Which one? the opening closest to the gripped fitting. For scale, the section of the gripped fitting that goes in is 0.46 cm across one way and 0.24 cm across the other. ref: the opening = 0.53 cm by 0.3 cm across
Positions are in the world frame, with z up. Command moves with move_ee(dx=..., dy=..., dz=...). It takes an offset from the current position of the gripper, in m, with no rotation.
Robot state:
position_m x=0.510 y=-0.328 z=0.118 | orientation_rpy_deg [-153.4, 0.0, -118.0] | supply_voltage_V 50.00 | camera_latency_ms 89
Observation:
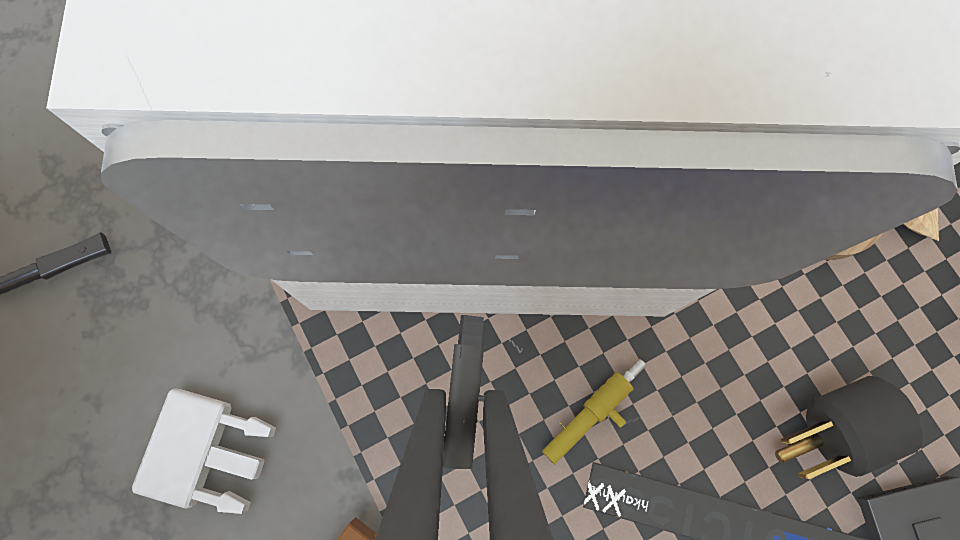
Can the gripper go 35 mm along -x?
move_ee(dx=-0.035, dy=0.000, dz=0.000)

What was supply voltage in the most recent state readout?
50.00 V
